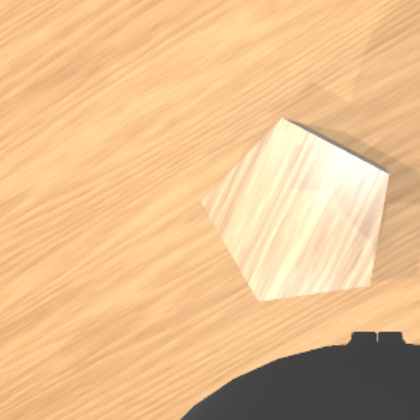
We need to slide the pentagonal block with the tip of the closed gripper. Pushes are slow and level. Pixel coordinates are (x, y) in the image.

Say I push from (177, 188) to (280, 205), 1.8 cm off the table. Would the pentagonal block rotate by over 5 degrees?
No.
